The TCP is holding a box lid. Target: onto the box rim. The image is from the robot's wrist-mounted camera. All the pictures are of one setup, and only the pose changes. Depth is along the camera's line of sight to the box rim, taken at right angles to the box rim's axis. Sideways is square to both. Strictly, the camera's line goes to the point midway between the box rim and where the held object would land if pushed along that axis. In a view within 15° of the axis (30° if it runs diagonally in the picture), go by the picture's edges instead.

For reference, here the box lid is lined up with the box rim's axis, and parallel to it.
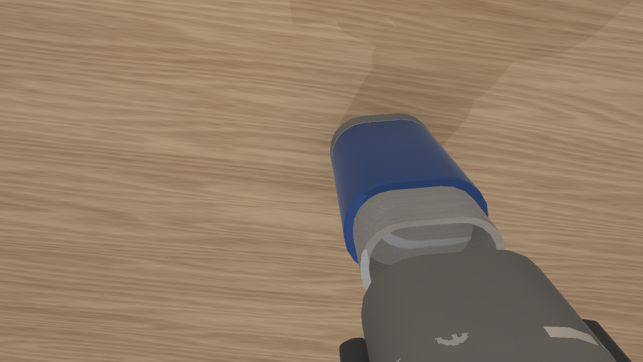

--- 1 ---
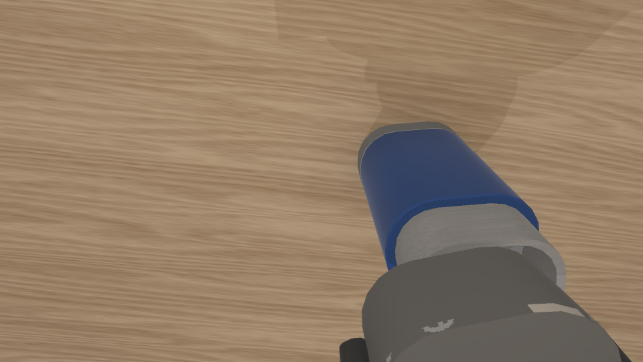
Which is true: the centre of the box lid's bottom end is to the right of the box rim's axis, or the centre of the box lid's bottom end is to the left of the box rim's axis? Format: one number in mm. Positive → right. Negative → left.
-10.3
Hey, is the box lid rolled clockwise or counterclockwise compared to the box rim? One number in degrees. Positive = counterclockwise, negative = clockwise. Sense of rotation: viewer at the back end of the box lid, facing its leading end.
7
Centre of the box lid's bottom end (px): (454, 314)
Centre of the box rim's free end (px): (487, 289)
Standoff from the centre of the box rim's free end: 9.4 mm

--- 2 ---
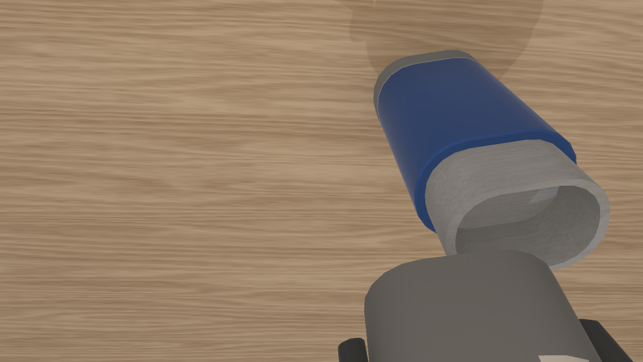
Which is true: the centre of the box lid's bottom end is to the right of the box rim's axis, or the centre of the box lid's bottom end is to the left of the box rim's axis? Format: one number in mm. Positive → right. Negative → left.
-22.6
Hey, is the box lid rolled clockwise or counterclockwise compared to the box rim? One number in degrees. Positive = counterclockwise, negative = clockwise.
1
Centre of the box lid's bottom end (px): (457, 303)
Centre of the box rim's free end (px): (527, 232)
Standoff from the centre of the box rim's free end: 11.1 mm

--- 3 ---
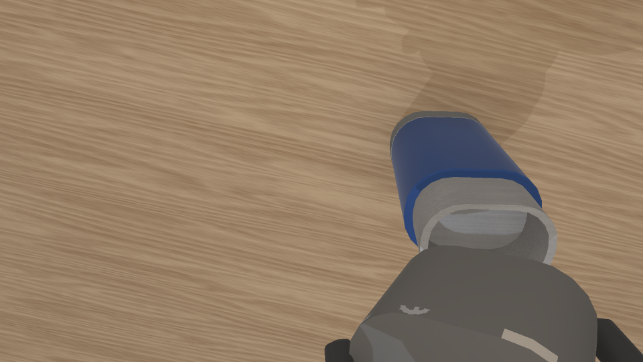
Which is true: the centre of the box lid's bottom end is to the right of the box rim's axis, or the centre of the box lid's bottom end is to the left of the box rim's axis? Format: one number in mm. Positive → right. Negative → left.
-6.4
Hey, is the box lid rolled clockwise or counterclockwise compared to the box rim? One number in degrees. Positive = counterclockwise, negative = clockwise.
5
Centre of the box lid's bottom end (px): (490, 311)
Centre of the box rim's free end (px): (487, 246)
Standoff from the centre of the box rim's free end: 35.1 mm

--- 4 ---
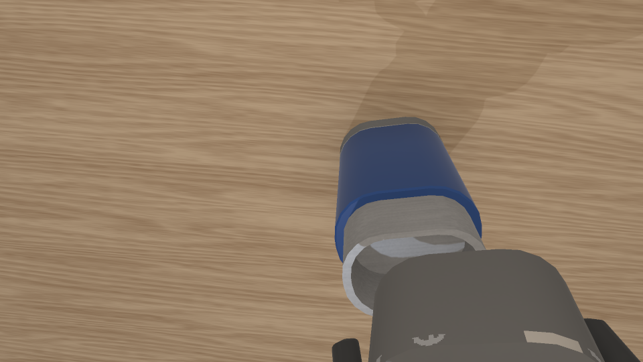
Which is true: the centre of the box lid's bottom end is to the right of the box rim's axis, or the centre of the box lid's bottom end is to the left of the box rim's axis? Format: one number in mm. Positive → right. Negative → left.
10.8
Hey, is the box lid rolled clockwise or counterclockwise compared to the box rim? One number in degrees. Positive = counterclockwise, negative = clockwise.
3
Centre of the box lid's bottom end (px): (468, 308)
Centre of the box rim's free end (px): (415, 275)
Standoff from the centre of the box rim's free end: 18.4 mm

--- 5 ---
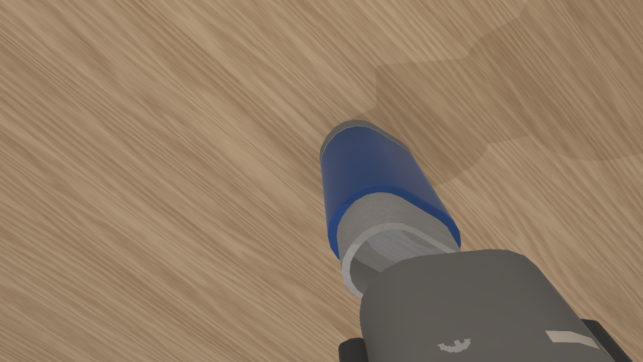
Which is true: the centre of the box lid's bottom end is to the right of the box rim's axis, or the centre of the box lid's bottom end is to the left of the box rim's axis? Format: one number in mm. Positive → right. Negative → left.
7.5
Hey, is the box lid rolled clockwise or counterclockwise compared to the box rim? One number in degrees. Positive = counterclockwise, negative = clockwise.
37
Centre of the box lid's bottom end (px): (451, 308)
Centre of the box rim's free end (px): (408, 276)
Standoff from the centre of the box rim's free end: 26.6 mm

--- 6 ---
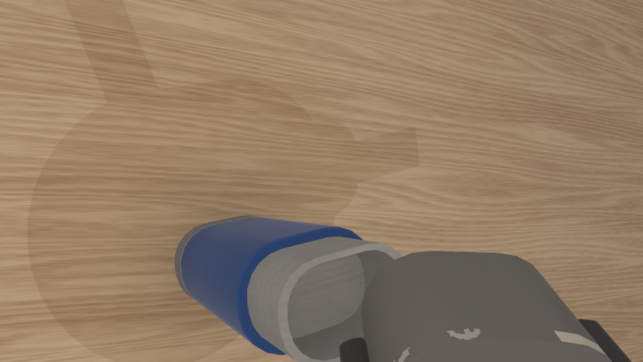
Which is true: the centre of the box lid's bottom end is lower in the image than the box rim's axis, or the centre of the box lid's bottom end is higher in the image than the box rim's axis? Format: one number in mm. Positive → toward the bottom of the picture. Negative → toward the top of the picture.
-6.6
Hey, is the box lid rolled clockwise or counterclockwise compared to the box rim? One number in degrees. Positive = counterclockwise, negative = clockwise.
-7
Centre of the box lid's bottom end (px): (453, 309)
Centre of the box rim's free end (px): (350, 303)
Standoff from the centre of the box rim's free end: 19.4 mm

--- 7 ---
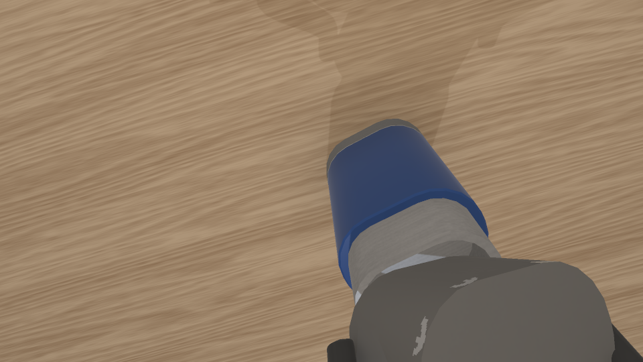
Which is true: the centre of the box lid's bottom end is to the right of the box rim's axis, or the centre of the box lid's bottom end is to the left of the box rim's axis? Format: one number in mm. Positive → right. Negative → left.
-2.7
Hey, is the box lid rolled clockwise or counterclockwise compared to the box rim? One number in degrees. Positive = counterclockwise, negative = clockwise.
-23
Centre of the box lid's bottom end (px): (433, 328)
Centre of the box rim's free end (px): (430, 291)
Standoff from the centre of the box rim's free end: 13.4 mm
